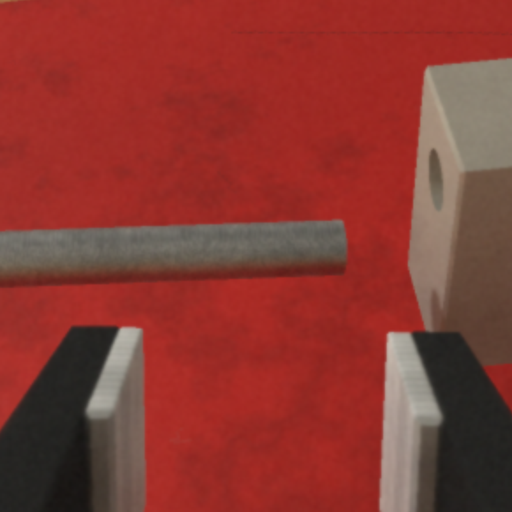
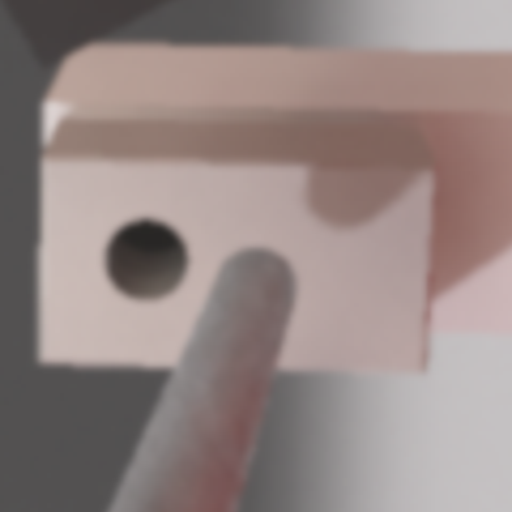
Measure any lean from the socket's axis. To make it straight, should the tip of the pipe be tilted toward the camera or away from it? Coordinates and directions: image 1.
The tip should be tilted 4° toward the camera.

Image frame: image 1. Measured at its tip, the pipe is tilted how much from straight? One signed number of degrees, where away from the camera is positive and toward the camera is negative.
+4°

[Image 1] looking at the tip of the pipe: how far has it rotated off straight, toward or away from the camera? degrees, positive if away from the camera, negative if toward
+4°

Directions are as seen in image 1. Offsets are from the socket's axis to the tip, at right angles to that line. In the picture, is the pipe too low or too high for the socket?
It's too low in the picture.

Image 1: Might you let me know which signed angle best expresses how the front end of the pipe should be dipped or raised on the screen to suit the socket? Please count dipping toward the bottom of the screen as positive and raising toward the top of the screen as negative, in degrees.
-4°

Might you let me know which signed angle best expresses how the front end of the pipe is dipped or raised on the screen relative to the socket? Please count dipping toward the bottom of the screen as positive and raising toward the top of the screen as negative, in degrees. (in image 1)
+4°

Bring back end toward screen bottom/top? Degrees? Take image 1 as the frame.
Toward screen bottom, 4°

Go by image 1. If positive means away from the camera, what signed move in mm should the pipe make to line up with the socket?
-6.7 mm

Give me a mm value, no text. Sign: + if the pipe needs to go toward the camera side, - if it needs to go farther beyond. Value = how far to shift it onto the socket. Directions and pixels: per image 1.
6.7

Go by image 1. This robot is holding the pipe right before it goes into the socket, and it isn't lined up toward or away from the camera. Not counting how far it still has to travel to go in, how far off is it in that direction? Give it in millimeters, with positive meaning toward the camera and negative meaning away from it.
-6.7 mm
